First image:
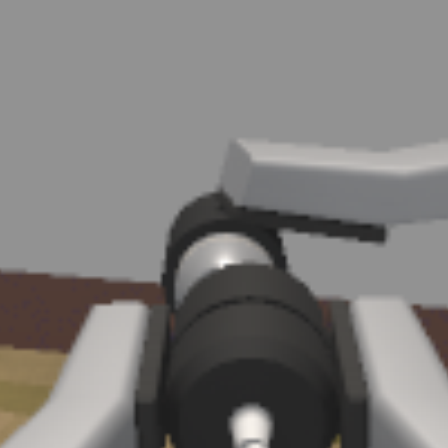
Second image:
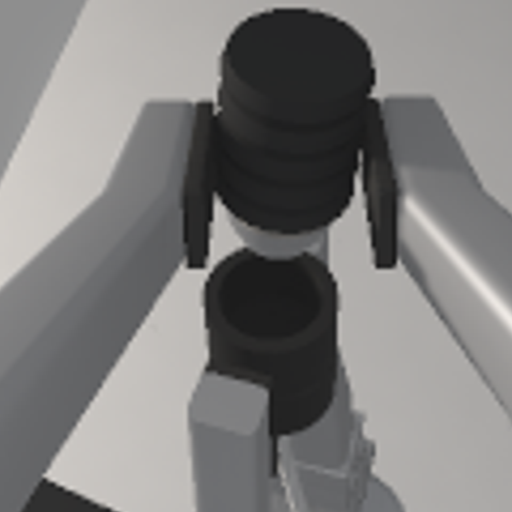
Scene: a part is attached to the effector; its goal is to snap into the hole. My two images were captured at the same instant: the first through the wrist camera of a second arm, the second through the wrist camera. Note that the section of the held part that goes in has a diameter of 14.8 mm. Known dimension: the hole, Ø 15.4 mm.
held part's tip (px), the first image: [227, 301]
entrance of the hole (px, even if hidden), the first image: [249, 333]
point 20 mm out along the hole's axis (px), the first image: [248, 276]
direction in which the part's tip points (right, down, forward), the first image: [-0.02, 0.27, -0.96]
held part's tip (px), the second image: [277, 228]
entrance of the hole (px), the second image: [270, 295]
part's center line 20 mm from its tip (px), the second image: [289, 127]
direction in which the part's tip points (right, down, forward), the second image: [-0.04, 0.74, 0.67]
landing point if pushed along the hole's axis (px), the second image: [278, 279]
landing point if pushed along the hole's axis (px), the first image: [226, 336]
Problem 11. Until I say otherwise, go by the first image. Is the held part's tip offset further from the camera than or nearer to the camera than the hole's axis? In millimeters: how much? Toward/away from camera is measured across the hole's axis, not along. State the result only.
further, 0.4 mm
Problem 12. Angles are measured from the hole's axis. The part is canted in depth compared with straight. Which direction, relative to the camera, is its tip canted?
Toward the camera
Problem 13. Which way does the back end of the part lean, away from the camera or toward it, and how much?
Away from the camera, 6 degrees.
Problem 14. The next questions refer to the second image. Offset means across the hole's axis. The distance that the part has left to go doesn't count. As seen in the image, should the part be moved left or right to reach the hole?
Left
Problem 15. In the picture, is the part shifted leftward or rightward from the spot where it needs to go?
It's shifted rightward.
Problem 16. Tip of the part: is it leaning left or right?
Left.
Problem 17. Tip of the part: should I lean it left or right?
Right.
